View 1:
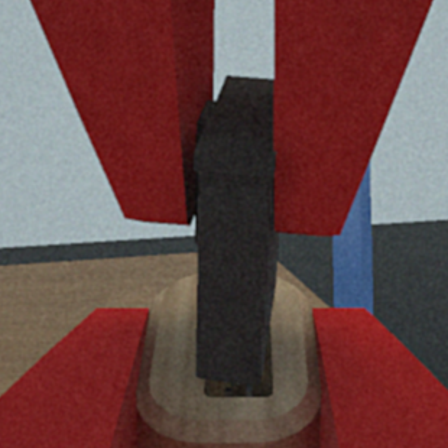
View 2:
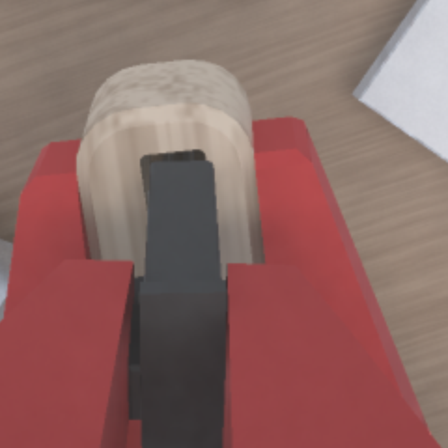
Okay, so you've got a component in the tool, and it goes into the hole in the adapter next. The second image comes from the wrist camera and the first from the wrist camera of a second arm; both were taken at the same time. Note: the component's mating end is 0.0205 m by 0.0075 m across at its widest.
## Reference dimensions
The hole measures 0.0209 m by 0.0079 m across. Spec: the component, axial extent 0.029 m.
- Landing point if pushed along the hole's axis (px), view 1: [239, 338]
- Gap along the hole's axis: 0.002 m
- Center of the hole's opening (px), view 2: [182, 229]

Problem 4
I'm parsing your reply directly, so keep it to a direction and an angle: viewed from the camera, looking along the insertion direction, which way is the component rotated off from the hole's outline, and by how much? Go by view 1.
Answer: clockwise 7°

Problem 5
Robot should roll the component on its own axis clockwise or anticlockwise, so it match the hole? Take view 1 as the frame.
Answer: anticlockwise

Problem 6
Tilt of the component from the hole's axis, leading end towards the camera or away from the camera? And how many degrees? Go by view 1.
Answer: 0 deg
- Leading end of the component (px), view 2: [182, 237]
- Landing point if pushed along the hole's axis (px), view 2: [182, 230]
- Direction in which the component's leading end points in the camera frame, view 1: [-0.04, 0.92, 0.38]
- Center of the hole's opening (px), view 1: [239, 337]

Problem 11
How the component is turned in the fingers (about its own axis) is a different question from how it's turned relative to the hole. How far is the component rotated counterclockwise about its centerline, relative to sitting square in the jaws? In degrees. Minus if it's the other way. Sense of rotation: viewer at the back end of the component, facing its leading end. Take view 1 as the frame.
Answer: 1
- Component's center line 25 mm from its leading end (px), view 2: [182, 368]
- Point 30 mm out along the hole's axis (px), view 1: [238, 116]

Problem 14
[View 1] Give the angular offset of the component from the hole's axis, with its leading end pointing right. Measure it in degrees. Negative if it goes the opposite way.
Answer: -2

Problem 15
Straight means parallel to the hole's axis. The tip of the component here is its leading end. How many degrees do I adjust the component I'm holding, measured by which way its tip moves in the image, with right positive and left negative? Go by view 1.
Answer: 2°

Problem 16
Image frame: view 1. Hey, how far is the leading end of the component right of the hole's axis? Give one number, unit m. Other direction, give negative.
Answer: 0.000
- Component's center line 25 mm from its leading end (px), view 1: [246, 144]
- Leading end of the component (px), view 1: [239, 327]
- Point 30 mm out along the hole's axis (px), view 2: [172, 390]

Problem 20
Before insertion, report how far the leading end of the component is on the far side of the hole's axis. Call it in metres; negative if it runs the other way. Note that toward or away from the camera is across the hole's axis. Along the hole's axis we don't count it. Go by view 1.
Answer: 0.000
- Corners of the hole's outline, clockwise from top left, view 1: [210, 288], [268, 288], [273, 397], [203, 397]

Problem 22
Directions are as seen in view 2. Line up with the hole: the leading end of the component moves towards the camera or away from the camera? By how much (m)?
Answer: 0.000 m
